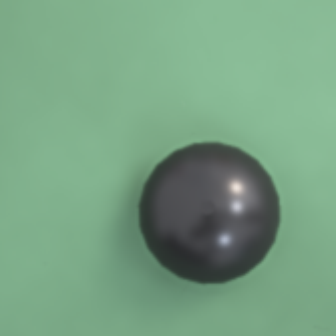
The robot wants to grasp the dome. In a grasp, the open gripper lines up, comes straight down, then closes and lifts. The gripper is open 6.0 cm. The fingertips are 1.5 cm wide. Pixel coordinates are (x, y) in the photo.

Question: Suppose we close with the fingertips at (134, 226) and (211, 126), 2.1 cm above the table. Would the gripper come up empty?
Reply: Yes.
